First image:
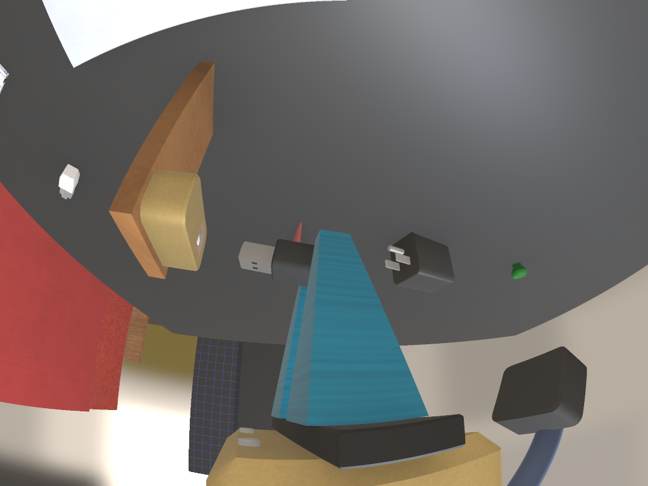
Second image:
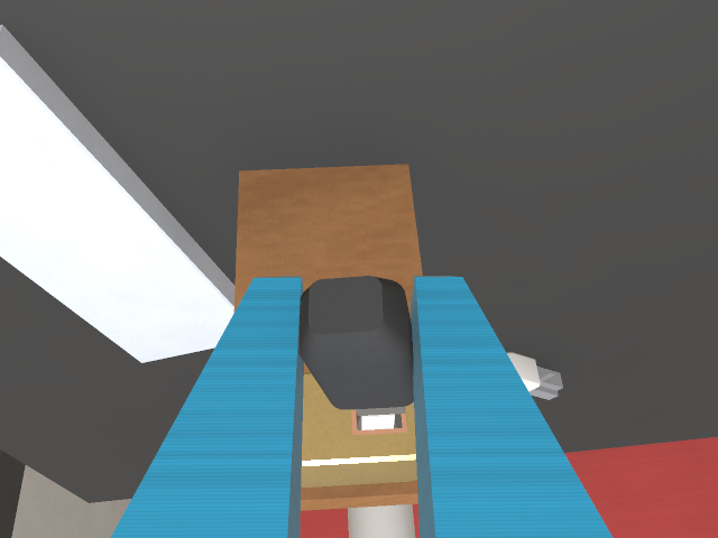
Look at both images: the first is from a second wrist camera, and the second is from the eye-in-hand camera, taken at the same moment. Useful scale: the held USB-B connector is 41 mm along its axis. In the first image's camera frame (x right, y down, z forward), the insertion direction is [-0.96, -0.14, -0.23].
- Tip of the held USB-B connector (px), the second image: (381, 394)
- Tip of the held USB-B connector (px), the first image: (242, 253)
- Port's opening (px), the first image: (200, 238)
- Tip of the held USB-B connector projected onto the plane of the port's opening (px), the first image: (198, 247)
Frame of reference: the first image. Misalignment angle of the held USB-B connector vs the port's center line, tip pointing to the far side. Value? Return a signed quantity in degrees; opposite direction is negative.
11
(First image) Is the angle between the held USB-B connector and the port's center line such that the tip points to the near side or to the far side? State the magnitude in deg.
11° to the far side
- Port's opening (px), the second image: (378, 409)
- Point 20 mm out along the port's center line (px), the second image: (381, 363)
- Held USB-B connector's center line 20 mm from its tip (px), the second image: (366, 357)
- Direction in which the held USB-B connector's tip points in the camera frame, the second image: [0.13, 0.42, 0.90]
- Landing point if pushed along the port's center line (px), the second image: (378, 428)
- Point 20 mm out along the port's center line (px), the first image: (253, 246)
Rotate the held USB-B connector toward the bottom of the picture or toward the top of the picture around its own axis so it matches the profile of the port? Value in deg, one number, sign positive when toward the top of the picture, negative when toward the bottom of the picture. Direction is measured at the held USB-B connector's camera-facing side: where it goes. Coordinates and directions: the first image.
-3
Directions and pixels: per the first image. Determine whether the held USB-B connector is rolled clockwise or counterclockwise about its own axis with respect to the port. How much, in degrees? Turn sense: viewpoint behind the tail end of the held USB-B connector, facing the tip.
3° clockwise
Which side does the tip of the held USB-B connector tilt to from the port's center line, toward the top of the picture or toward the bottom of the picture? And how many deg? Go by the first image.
3° up
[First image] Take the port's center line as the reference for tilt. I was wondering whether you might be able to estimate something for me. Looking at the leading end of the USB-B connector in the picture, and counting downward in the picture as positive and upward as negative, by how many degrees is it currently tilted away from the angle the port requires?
-3°
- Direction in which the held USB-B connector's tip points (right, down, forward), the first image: [-0.98, -0.18, -0.03]
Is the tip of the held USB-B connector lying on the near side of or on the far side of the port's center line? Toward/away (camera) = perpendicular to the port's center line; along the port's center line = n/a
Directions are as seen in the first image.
Near side
